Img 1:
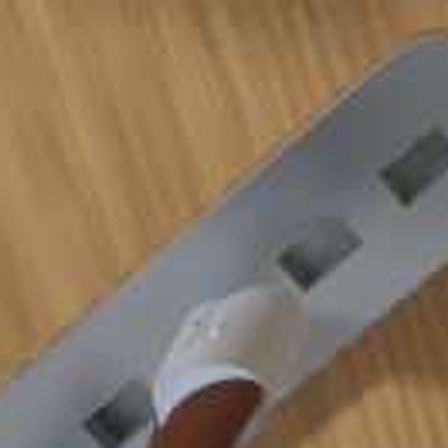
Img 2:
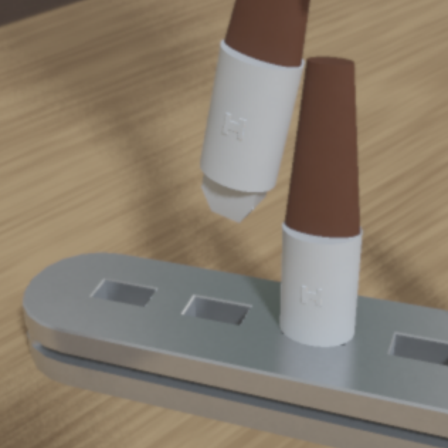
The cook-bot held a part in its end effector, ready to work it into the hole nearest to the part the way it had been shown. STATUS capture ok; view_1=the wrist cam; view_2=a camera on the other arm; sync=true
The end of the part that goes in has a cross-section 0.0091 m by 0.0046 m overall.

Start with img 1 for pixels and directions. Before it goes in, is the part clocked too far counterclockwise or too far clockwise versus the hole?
clockwise
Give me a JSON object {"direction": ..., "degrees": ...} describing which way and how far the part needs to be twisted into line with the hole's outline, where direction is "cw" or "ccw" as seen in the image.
{"direction": "ccw", "degrees": 9}
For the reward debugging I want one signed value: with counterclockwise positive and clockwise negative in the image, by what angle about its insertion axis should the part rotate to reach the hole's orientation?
9°
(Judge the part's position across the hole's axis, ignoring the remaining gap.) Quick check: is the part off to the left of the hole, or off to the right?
It's off to the left.
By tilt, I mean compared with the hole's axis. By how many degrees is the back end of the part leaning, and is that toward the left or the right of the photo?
5°, toward the left.
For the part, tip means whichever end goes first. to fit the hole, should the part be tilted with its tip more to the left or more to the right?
left
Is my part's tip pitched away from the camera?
No.
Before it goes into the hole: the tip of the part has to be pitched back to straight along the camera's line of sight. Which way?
Away from the lens
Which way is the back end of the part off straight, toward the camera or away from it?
Away from the camera, by 10°.
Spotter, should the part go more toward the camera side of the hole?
Yes
